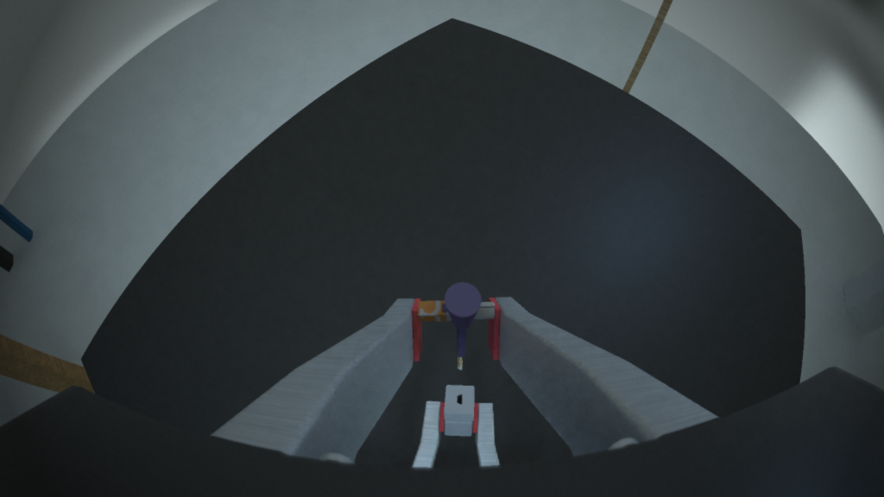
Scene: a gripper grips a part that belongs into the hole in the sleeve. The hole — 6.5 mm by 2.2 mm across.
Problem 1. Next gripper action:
Tilt the part's tail end 20.3 degrees further from the camera, pivoting on its tip. Twist it 4.3 degrees clockwise, as seen from its tail end. Move the part 0.5 mm to the right and 5.6 mm nearer to the camera. Then push it straight in.
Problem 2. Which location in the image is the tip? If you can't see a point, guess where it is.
[459, 365]
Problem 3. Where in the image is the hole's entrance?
[459, 399]
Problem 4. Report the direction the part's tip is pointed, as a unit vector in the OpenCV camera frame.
[0.02, 0.67, 0.74]
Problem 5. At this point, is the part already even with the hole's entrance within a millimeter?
No
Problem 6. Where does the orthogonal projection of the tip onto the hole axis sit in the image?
[460, 373]
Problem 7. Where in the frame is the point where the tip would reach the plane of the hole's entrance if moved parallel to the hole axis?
[458, 391]
